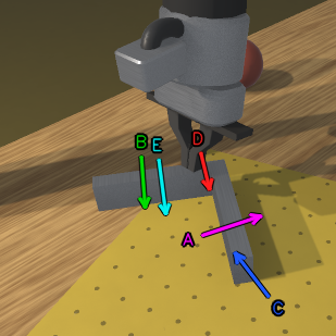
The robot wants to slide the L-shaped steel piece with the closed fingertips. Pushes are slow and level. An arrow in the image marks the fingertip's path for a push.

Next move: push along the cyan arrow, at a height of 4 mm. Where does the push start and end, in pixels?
From (158, 159) to (165, 213)

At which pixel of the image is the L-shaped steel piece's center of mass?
(193, 202)

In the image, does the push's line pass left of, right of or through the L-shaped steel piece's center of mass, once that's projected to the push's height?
Left of it

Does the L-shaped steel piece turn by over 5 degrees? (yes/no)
yes
